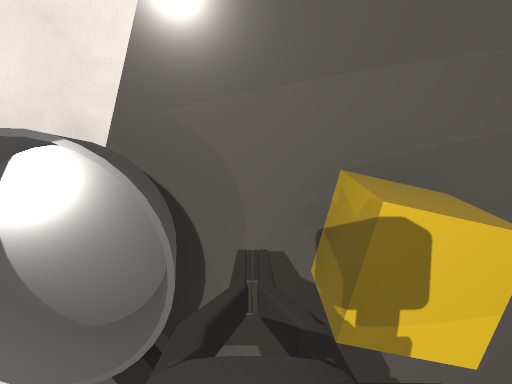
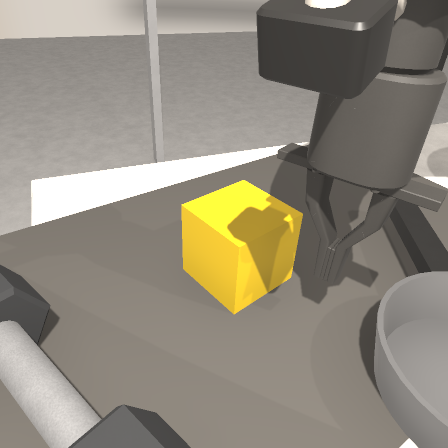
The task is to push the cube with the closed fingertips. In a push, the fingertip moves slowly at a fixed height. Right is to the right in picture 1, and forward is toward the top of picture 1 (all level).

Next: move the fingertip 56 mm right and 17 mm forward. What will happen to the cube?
It slides, and turns clockwise by about 15° (seen from above).

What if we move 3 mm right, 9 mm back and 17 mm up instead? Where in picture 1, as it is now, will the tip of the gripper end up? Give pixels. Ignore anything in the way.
(259, 300)

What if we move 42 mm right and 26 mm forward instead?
(345, 210)

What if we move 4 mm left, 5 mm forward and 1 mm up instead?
(244, 254)

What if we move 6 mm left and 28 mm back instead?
(241, 316)

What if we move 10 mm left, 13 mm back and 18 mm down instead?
(234, 270)

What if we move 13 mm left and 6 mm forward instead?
(225, 251)

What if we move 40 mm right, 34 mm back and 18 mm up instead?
(342, 351)
